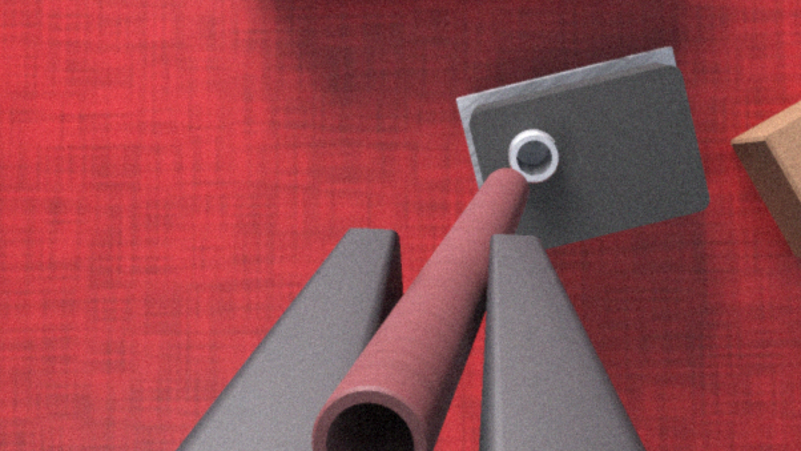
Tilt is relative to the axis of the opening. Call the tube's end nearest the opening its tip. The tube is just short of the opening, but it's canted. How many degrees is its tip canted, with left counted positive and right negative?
-6°
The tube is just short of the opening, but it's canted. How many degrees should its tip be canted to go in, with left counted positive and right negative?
+6°
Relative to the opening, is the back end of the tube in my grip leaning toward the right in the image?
No
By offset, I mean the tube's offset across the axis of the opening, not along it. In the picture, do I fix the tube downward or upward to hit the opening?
Fix it downward in the picture.
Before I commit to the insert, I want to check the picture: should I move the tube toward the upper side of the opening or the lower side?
Move it toward the lower side in the picture.
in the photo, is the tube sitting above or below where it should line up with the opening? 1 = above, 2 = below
1
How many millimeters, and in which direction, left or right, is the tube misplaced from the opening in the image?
7.7 mm, left
